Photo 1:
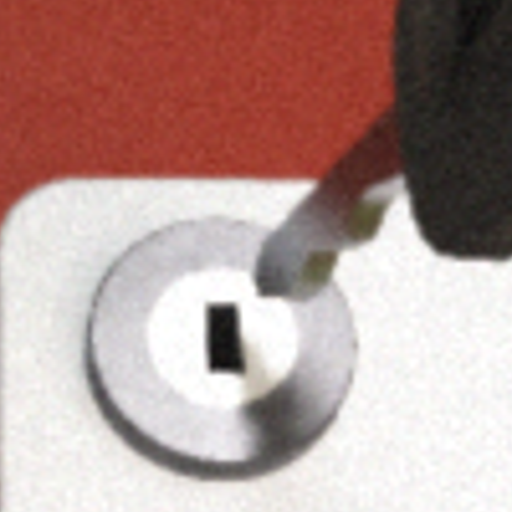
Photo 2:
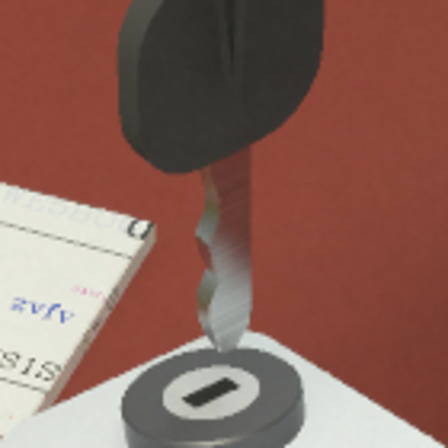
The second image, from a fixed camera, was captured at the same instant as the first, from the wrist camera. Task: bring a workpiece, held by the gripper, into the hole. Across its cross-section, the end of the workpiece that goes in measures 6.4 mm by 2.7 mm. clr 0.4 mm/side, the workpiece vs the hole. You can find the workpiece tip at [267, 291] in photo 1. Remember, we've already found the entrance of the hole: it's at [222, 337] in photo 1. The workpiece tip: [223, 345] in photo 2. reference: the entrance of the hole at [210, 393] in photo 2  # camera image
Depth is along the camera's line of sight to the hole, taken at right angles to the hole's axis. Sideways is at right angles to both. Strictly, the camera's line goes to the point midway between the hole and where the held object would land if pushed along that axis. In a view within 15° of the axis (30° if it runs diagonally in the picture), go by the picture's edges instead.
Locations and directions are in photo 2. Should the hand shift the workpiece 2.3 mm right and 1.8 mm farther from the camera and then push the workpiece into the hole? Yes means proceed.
No. That move goes the wrong way. Swing the workpiece's back end 6° left and 12° farther from the camera, pivoting on its tip. Move the workpiece 2.3 mm left and 1.8 mm farther from the camera. Then slide it straight in.
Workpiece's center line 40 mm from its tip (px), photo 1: [482, 74]
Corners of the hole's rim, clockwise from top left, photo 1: [200, 299], [241, 300], [245, 376], [204, 376]
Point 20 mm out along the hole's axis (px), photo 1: [257, 240]
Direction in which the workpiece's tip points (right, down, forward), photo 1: [-0.22, 0.36, 0.91]
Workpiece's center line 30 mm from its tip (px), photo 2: [222, 147]
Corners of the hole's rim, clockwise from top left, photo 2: [179, 398], [226, 376], [241, 387], [195, 409]
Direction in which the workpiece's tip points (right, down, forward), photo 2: [0.03, 0.61, 0.79]
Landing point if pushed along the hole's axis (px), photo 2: [230, 397]
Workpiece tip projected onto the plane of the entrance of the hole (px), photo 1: [254, 326]
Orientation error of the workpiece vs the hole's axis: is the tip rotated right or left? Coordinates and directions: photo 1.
Left
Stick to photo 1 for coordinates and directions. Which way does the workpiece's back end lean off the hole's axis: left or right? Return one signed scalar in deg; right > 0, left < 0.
12
